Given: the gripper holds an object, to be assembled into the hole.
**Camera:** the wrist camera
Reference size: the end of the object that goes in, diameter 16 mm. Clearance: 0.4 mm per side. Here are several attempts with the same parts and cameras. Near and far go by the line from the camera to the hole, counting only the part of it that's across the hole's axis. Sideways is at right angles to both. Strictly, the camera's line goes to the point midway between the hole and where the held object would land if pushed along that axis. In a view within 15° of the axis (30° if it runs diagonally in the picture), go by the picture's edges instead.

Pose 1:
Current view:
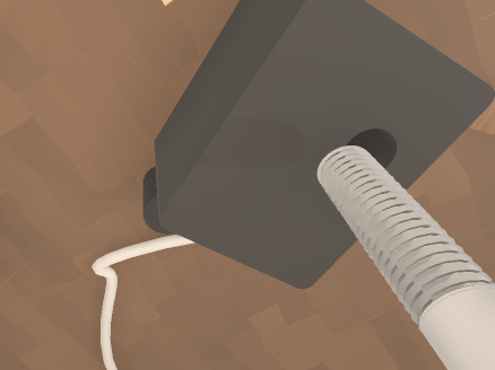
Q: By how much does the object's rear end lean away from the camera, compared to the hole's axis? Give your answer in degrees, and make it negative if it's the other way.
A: 4
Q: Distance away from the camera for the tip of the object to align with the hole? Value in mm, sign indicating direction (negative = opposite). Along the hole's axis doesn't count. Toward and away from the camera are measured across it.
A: 10.6
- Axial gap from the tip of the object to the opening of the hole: 11.6 mm

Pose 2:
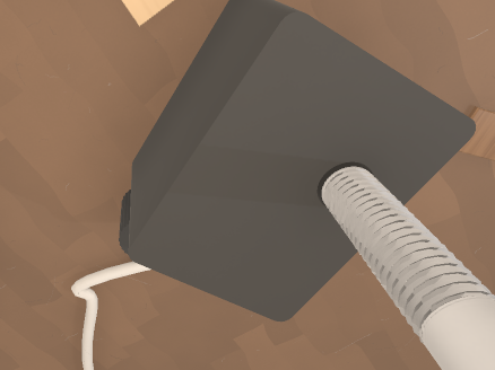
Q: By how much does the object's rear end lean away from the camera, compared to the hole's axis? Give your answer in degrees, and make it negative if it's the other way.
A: 0
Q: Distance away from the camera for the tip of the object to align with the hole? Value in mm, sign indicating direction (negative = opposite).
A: 0.0
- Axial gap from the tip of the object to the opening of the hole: 1.0 mm
